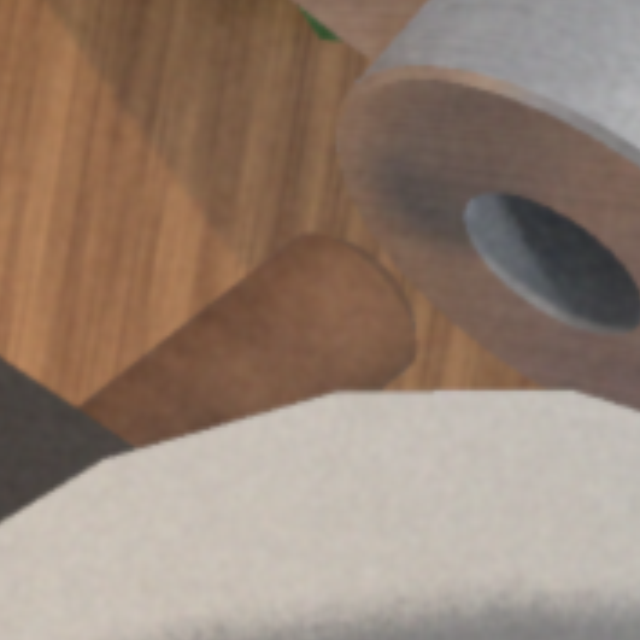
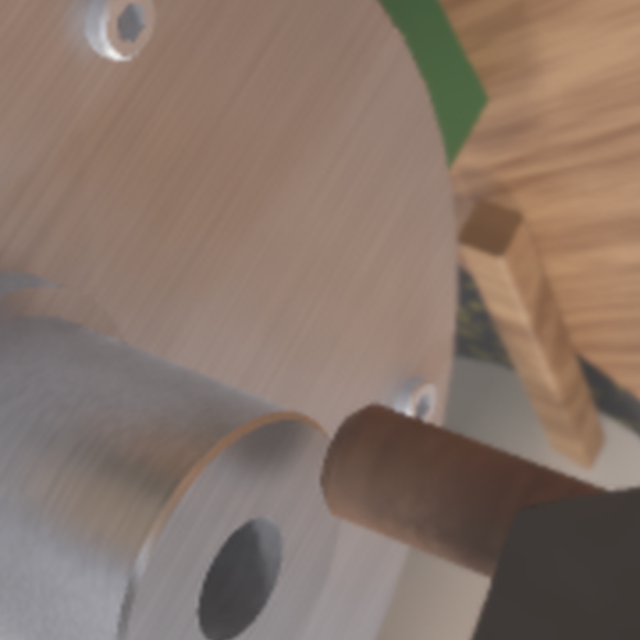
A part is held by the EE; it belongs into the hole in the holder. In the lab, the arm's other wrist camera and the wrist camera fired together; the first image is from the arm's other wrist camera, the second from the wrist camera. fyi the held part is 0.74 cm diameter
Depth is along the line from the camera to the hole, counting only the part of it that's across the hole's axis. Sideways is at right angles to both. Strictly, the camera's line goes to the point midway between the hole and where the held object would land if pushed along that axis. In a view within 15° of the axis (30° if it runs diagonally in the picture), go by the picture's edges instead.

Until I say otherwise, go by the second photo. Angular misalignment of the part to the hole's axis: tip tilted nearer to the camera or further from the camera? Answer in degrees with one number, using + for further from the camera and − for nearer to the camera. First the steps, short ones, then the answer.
Tip at [341, 453]
10 mm back along its center line: [487, 510]
If it were straight, that would be at [477, 509]
The difference has a component of 11.8 px further from the camera
At about 6.91 px/mm, that's 11.8 / 6.91 = 1.7 mm
Its rear end leans asin(1.7 / 10) = 10° that way, so its tip points nearer to the camera
=> -10
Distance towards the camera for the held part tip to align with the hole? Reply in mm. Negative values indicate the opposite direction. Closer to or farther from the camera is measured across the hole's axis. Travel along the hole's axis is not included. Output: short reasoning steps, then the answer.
The second photo: tip at [341, 453], hole at [241, 580]
The first photo: tip at [367, 289], hole at [552, 264]
Let g be the gap along the axis, d the offset away from the second photo's camera, and s the offset downward in the second photo
s ≈ -9.4 mm
In the second photo it looks 2.2 mm out along the axis: 0.86 g + 0.51 d + 0.03 s = 2.2
In the first photo it looks -5.4 mm across the axis (right is positive): -0.87 d + 0.5 s = -5.4
Solving: g = 2.4 mm, d = 0.8 mm
=> 0.8
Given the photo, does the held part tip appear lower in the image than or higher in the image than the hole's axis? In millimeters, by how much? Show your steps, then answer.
Tip at [341, 453], hole at [241, 580]
Gap along the axis ≈ 2.4 mm
Pushed straight in, it lands at [310, 441]
Its miss has a component of 155.1 px toward the top of the picture
Scale that way ≈ 16.45 px/mm
Offset = 155.1 / 16.45 = 9.4 mm
=> 9.4 mm higher
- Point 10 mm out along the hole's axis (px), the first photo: [413, 435]
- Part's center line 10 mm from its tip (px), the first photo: [207, 416]
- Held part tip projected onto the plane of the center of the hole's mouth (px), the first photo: [397, 252]
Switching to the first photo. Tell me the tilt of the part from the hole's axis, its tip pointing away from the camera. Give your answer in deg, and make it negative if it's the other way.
3
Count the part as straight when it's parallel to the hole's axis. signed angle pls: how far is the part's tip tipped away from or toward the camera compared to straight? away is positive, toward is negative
+3°
